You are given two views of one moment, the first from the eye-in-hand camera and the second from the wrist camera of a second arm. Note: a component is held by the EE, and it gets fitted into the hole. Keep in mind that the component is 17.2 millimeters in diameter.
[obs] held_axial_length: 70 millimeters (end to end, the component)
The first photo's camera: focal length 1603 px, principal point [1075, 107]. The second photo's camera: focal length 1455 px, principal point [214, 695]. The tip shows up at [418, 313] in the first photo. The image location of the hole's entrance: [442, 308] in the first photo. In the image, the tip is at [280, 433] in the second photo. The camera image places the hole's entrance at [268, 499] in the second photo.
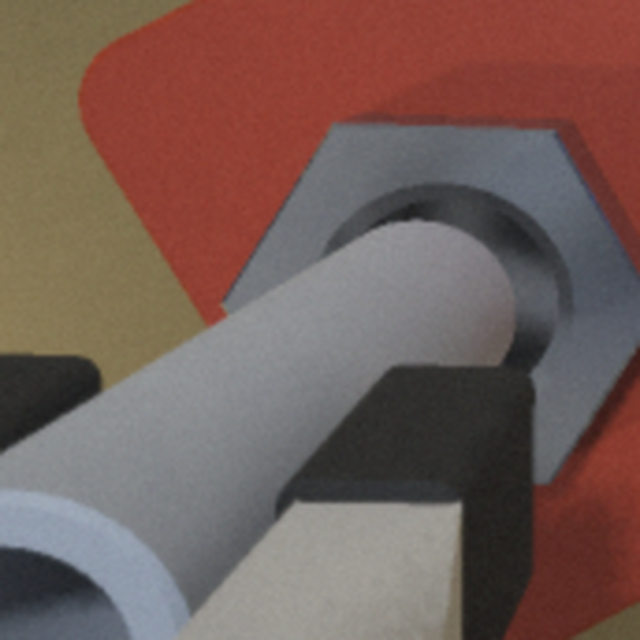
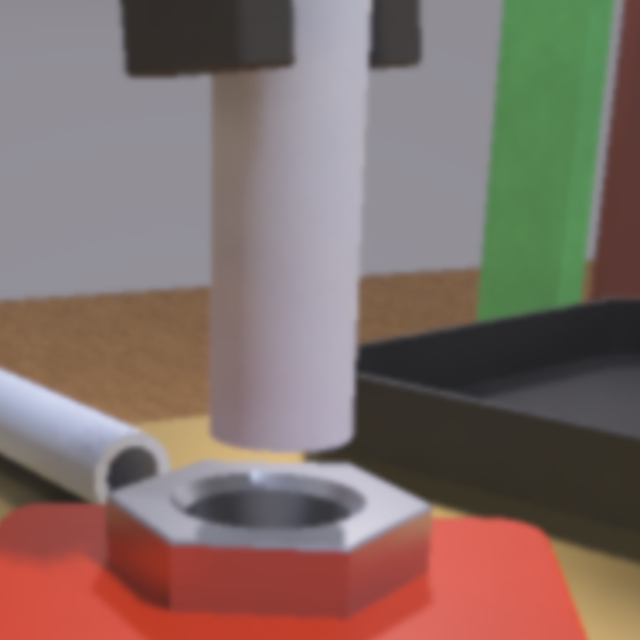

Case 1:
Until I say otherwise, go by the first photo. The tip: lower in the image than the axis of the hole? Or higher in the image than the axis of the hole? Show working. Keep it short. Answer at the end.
Tip at [418, 313], hole at [442, 308]
Gap along the axis ≈ 8.5 mm
Pushed straight in, it lands at [443, 292]
Its miss has a component of 15.5 px toward the top of the picture
Scale that way ≈ 10.18 px/mm
Offset = 15.5 / 10.18 = 1.5 mm
=> higher
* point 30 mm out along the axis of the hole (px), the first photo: [338, 397]
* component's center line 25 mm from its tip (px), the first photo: [325, 392]
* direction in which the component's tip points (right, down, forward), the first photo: [-0.12, -0.11, 0.99]
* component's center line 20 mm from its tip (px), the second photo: [284, 263]
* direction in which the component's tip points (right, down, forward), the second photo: [0.00, 0.91, 0.41]
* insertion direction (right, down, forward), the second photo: [-0.01, 0.91, 0.41]
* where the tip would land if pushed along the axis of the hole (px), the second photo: [278, 501]
